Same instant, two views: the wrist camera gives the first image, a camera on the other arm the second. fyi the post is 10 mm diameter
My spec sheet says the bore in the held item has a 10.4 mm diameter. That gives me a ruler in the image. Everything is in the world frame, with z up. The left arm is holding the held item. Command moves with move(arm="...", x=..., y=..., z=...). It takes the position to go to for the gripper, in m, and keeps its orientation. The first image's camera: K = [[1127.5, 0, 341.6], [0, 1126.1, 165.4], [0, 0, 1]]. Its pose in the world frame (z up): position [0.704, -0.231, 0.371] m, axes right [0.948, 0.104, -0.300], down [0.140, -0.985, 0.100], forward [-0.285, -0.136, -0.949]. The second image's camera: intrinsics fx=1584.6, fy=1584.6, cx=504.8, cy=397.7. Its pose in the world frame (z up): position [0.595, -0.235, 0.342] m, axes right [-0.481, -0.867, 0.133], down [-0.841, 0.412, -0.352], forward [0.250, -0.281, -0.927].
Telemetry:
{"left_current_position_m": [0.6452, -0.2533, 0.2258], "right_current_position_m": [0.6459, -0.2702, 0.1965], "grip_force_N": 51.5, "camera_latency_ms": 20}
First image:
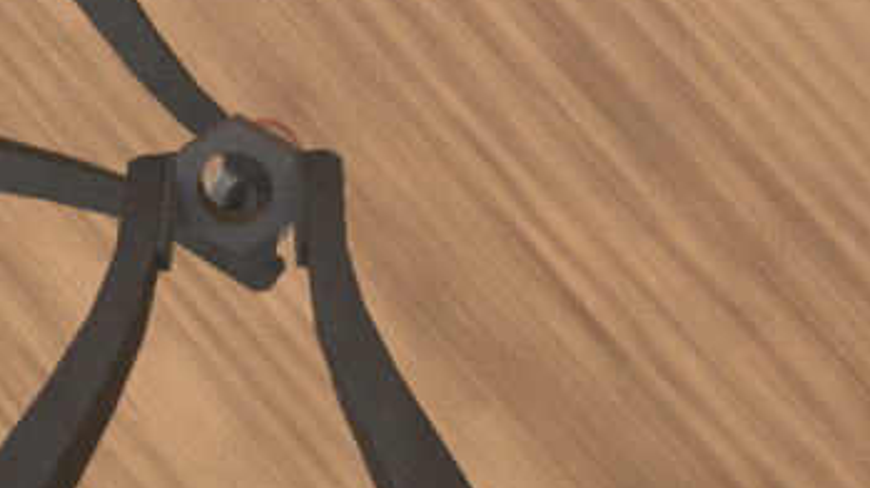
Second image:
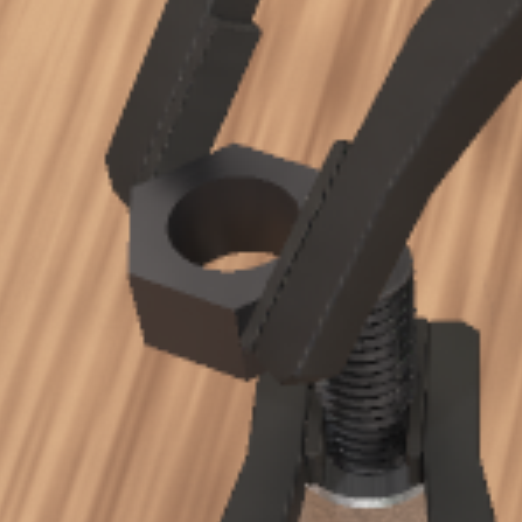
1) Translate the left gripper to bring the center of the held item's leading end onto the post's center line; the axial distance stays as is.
move(arm="left", x=0.6464, y=-0.2638, z=0.2247)
